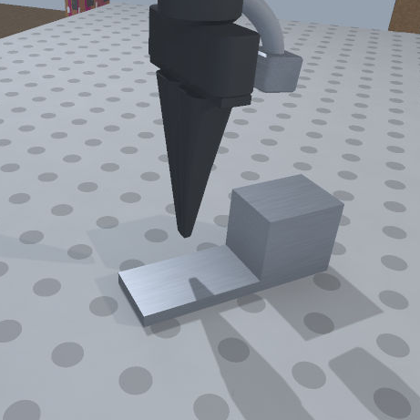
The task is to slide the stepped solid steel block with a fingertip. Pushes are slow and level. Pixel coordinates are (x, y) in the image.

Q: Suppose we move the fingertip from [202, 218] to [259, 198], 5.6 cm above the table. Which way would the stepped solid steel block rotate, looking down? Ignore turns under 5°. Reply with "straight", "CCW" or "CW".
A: CW
